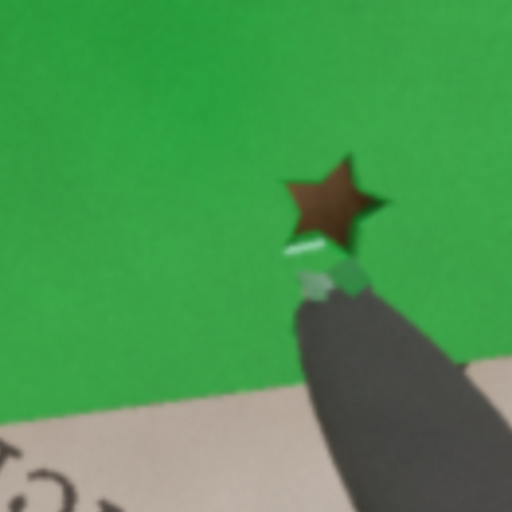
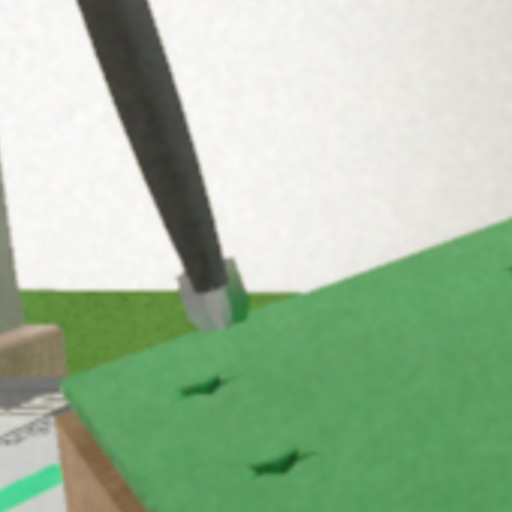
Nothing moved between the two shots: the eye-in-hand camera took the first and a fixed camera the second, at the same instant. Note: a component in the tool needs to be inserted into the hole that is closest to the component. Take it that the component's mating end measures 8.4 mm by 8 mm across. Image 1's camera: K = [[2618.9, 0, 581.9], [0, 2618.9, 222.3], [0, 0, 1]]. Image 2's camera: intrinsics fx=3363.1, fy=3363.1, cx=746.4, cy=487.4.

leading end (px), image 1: (327, 290)
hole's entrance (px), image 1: (333, 211)
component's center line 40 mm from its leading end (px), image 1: (450, 490)
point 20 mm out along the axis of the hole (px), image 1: (385, 289)
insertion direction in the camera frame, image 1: [-0.31, -0.34, 0.89]
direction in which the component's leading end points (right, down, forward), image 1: [-0.31, -0.34, 0.89]
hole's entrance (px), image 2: (277, 463)
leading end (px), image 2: (225, 325)
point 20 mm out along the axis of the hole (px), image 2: (228, 325)
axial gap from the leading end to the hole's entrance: 19 mm
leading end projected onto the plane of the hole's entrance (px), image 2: (271, 456)
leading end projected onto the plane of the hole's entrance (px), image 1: (281, 216)

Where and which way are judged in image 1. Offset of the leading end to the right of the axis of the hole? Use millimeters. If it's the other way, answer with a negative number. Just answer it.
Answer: -5

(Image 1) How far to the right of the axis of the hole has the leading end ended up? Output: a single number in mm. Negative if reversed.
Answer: -5

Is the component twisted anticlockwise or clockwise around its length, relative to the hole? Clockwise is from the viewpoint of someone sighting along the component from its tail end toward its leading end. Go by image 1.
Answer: clockwise

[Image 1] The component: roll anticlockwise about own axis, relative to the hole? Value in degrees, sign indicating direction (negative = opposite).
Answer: -8

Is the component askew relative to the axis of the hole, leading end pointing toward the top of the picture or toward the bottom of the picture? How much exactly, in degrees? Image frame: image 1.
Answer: 0°

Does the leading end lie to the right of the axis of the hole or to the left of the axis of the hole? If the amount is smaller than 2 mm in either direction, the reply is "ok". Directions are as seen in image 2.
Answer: ok

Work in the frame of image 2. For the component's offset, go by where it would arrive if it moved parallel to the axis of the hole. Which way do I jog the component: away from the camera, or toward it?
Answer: toward

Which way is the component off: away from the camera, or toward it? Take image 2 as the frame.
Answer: away
